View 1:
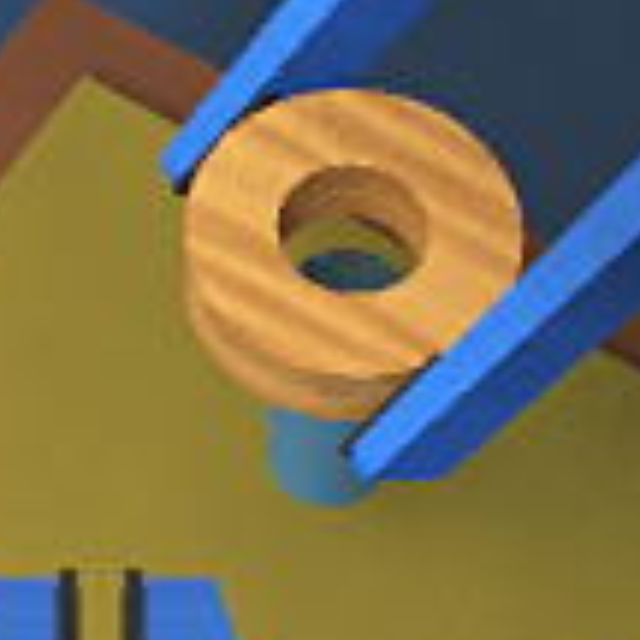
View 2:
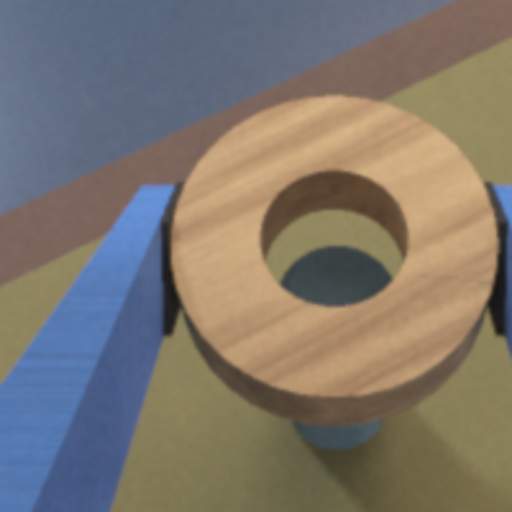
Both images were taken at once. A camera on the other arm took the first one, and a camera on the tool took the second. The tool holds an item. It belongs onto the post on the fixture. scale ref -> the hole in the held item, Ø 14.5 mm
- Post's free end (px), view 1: (348, 298)
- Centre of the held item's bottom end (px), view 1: (347, 278)
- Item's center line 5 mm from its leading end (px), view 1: (350, 250)
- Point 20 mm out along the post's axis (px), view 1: (362, 186)
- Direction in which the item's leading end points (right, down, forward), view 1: [0.00, 0.54, 0.84]
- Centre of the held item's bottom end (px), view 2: (334, 273)
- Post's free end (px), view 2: (337, 297)
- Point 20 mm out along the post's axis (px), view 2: (337, 213)
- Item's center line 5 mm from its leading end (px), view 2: (334, 253)
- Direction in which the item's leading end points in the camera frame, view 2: [0.00, 0.56, 0.83]
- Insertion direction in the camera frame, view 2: [0.00, 0.55, 0.83]
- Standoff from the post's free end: 4.7 mm
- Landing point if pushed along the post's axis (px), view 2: (334, 291)
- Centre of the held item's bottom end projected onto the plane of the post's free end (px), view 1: (344, 303)
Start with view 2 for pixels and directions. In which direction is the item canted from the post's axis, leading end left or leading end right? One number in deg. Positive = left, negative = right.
0
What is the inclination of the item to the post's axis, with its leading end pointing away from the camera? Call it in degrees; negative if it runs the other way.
0
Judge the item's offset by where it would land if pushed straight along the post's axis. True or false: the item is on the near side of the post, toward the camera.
False
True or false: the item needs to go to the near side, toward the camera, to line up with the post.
True
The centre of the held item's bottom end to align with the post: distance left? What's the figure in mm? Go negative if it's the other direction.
-0.3
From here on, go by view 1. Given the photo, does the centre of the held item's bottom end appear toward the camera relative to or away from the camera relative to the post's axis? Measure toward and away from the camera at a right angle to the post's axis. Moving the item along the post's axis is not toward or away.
Toward
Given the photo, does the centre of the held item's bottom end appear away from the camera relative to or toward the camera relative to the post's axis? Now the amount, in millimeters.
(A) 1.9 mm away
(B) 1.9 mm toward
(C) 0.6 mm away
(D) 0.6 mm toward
D
